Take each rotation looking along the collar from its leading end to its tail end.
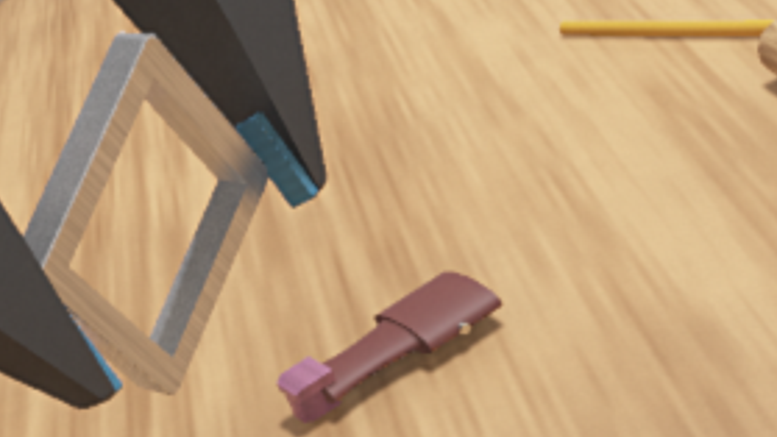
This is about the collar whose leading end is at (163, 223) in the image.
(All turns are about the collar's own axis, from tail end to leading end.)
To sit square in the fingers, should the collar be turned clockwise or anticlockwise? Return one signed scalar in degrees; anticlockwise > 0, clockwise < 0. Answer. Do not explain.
-30

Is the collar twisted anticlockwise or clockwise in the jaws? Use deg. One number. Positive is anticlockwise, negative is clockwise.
30
